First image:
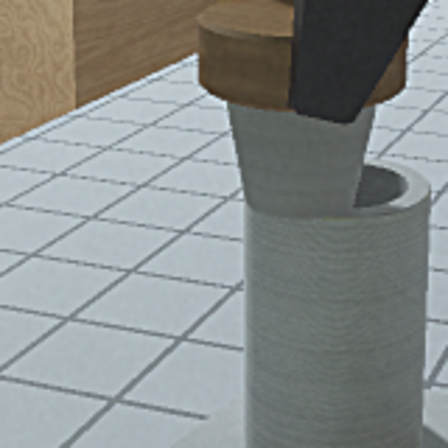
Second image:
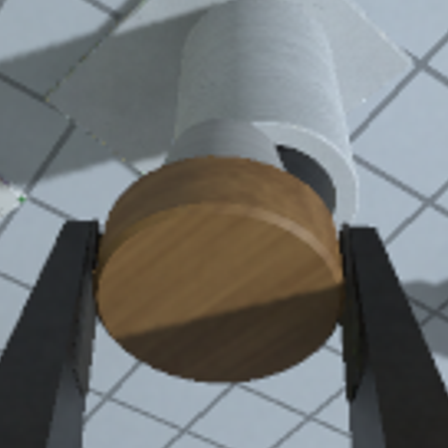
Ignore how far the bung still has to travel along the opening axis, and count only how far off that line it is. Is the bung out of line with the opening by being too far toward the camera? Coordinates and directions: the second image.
Yes
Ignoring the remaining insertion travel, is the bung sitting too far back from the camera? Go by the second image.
No.
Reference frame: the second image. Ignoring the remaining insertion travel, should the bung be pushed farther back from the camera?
Yes.
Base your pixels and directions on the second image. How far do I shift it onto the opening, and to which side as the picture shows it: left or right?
7 mm to the right
